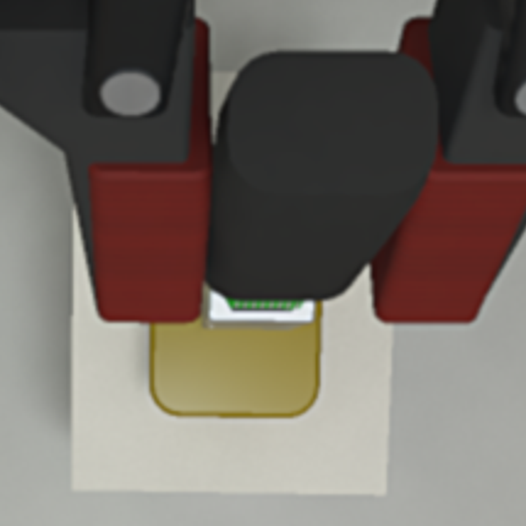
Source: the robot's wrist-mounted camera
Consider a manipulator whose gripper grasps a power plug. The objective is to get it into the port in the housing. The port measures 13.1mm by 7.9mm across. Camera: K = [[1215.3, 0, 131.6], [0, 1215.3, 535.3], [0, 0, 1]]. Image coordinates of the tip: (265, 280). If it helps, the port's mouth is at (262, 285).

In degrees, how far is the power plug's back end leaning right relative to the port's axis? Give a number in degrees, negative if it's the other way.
1

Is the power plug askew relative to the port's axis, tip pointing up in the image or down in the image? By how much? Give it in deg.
Down, 9°

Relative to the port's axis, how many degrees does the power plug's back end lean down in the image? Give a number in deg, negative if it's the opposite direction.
-9

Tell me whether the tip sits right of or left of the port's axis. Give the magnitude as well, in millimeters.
Left, 2.2 mm

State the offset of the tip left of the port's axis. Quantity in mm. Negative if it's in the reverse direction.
2.2

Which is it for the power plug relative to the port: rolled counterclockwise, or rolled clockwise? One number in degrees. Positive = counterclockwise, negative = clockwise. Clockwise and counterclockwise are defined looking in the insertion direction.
1

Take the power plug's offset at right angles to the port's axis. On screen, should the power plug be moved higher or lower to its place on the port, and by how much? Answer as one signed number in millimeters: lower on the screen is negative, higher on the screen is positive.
+1.5 mm

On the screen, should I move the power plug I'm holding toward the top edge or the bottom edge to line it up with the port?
top
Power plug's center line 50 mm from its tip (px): (321, 147)
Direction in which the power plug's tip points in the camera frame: [0.01, 0.02, 1.00]

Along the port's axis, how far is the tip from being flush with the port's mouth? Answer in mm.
Can't tell exactly when looking along the axis: about 26 to 46 mm. A look from the side would settle it.
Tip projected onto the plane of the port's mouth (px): (247, 296)
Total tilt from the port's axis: 9°
